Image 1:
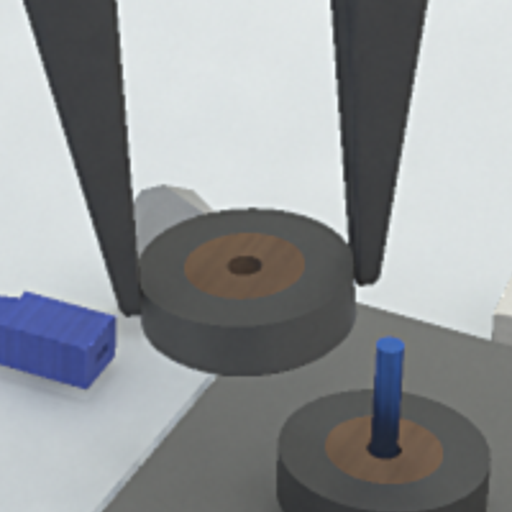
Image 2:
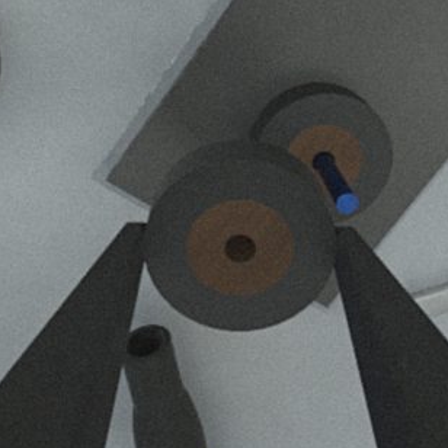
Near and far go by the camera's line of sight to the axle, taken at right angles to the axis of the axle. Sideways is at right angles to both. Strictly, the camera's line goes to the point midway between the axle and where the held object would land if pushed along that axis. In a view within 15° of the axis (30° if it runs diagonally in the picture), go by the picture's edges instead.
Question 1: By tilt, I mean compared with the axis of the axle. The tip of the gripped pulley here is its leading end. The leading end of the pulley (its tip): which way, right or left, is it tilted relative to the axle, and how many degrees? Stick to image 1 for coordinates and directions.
Right, 6°
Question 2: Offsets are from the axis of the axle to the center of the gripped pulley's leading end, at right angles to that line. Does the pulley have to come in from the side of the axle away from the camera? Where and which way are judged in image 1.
No
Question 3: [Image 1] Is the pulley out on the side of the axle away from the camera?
No
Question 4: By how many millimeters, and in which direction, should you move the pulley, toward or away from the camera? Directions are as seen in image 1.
4.9 mm away from the camera
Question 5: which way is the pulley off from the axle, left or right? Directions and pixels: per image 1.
left
